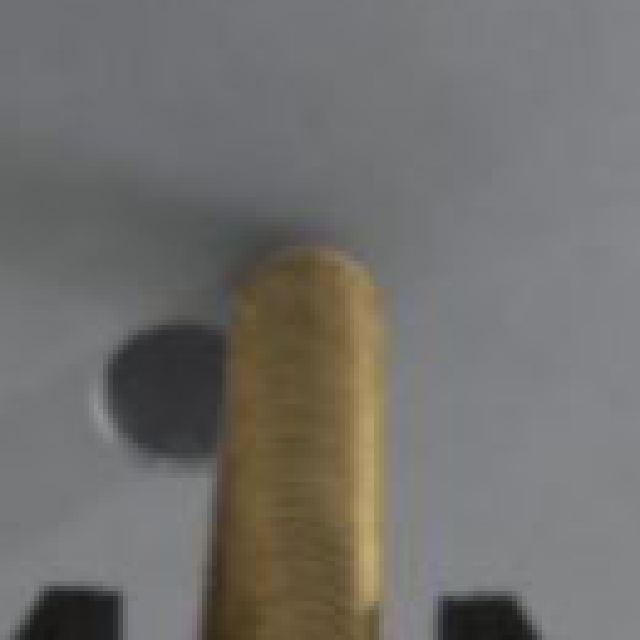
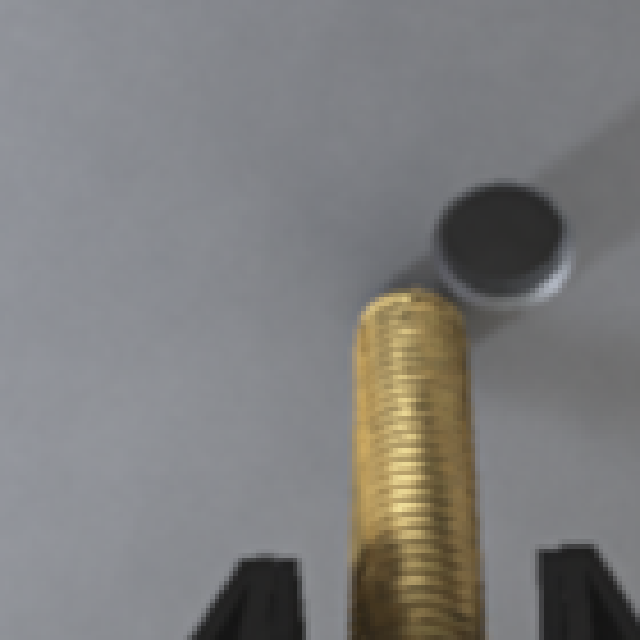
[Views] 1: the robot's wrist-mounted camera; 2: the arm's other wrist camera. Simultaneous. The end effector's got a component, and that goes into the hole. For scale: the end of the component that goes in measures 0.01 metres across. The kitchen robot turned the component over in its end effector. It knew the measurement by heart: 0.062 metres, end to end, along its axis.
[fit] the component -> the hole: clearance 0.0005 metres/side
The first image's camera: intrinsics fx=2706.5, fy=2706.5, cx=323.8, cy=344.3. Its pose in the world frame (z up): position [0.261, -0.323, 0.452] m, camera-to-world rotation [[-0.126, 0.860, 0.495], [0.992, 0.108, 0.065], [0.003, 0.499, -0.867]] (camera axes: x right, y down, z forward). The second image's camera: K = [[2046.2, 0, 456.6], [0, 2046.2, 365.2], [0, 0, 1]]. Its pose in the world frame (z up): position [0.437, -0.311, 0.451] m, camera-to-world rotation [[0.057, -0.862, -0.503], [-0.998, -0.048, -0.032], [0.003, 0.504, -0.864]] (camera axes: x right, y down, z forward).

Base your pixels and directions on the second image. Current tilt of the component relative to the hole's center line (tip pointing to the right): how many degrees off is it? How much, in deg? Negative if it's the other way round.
-1
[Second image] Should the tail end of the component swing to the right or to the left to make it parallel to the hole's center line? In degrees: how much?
1° left
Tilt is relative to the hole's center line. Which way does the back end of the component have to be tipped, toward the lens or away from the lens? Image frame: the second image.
Toward the lens
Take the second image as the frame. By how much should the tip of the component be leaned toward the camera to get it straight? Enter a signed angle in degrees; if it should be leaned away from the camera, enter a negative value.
-2°
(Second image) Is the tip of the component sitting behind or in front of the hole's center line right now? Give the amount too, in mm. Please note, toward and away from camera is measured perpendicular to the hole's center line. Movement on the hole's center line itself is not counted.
8.1 mm behind
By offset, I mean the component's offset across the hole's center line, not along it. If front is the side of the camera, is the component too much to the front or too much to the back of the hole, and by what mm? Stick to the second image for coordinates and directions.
Too much to the back, 8.1 mm.
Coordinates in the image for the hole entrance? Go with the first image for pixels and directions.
[181, 398]
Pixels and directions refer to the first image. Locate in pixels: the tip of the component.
[307, 310]
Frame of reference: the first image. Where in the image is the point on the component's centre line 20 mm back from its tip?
[298, 463]
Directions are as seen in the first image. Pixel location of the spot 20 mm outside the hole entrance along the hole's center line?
[167, 565]
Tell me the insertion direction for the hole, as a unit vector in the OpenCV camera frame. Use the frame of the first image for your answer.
[0.00, -0.50, 0.87]
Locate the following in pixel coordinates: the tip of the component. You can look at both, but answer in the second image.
[411, 335]
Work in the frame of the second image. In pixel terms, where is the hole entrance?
[504, 246]
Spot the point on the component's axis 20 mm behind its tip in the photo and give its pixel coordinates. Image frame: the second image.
[413, 464]
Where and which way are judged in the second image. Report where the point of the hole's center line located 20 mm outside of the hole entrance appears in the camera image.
[510, 362]
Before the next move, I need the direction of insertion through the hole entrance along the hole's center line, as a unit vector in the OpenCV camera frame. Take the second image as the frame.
[0.00, -0.50, 0.86]
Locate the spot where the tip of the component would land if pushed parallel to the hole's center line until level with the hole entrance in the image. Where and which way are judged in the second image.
[411, 328]
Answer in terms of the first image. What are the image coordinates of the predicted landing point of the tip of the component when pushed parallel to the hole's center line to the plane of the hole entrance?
[307, 301]
